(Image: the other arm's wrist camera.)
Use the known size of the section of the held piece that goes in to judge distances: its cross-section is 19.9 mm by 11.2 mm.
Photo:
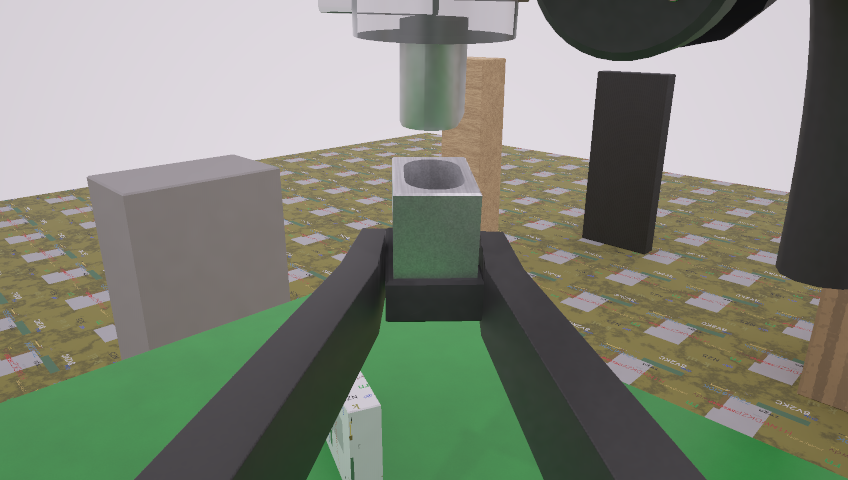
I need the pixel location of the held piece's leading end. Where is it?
x=432, y=120
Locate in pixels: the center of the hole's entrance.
x=433, y=173
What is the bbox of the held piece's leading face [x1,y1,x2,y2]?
[401, 110, 462, 130]
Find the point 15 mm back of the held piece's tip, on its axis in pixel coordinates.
x=434, y=39
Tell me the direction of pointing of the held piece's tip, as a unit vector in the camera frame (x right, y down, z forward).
[-0.02, 0.92, 0.40]
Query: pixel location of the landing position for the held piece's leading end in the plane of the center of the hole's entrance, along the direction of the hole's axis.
x=431, y=167
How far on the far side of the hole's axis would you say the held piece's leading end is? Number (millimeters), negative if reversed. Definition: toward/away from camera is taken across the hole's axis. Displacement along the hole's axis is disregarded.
4.3
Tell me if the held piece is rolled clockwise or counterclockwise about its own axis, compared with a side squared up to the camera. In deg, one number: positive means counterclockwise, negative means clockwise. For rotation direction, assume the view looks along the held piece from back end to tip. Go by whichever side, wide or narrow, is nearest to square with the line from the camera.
-9.5
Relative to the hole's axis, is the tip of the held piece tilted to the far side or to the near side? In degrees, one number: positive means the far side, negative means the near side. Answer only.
0.0
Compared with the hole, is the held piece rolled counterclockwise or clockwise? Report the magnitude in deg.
13.8° clockwise
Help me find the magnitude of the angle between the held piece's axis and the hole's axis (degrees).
0.0
